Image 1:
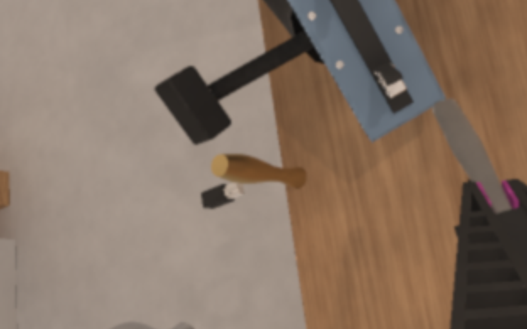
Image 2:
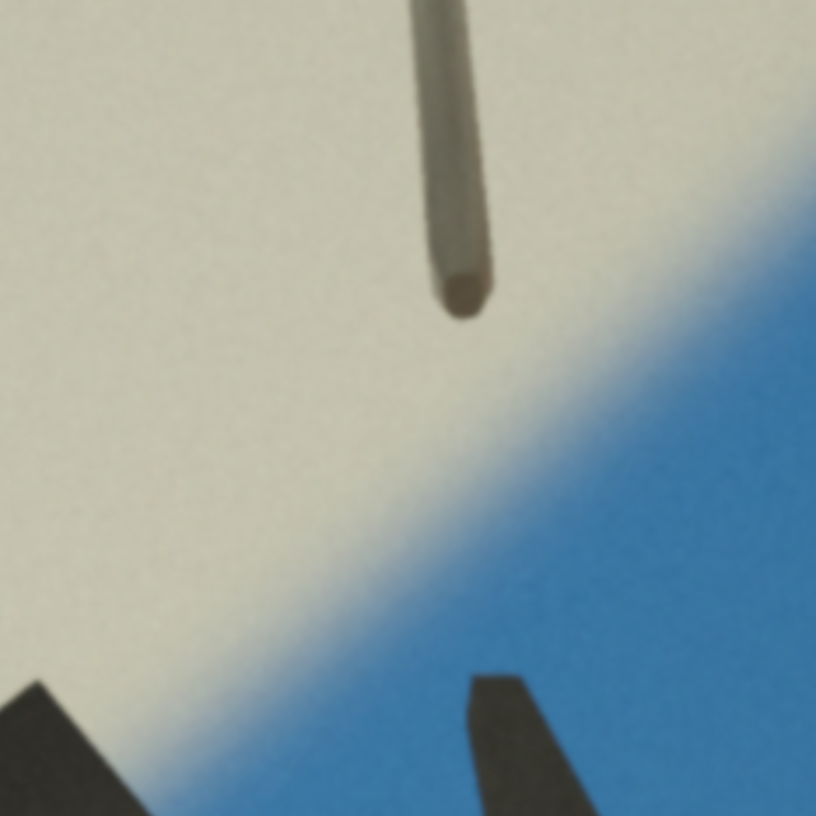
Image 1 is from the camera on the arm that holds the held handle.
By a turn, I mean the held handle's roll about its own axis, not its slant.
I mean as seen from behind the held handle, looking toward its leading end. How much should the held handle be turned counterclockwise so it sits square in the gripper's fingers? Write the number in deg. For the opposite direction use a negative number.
-15

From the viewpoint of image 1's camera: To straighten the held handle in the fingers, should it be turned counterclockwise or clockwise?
clockwise

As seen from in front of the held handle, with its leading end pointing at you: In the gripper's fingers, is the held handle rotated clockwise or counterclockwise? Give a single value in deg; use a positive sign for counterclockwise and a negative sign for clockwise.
-15

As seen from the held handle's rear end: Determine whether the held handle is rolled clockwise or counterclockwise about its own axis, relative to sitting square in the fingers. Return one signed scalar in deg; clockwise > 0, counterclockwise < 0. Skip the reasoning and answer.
-15
